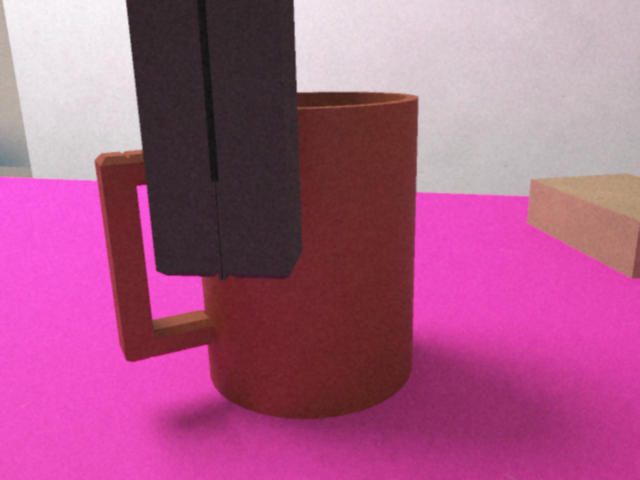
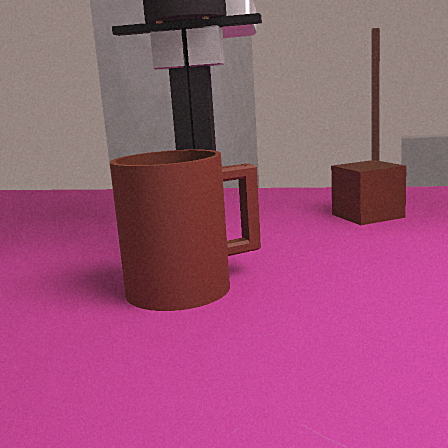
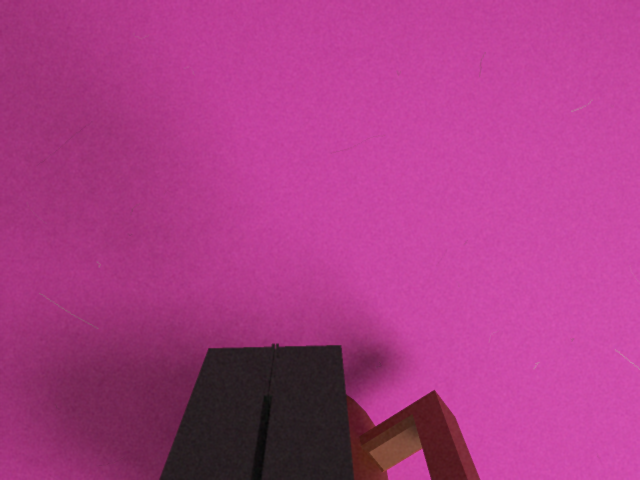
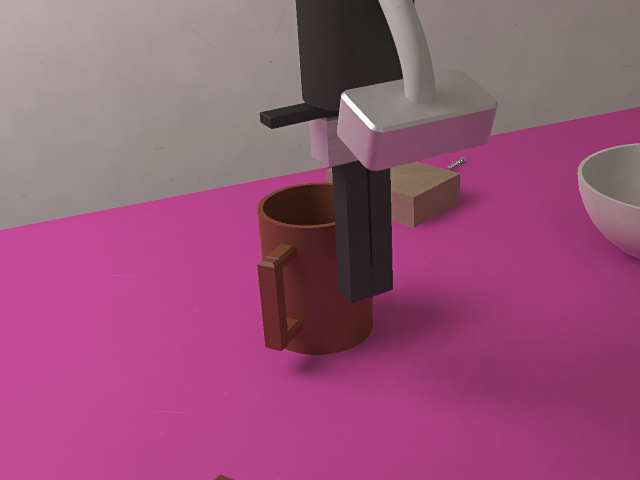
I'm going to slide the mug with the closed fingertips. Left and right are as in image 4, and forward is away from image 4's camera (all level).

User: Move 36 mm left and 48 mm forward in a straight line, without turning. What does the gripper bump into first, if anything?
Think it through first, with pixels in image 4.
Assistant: Path of the gripper's tip: (366, 292) to (307, 259)
Height above the table: 62 mm to 62 mm
After 30 mm, a finger hits the mug at (345, 236).
Answer: The mug
